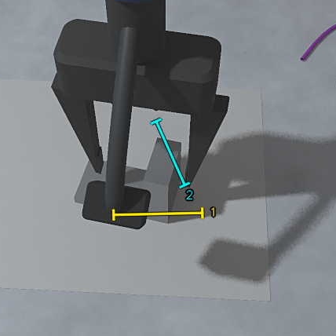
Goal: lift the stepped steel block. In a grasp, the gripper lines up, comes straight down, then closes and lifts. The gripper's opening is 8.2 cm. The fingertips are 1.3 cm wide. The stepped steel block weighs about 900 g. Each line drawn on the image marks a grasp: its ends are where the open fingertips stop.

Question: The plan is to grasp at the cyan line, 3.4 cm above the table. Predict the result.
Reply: It slips out as the fingers close.
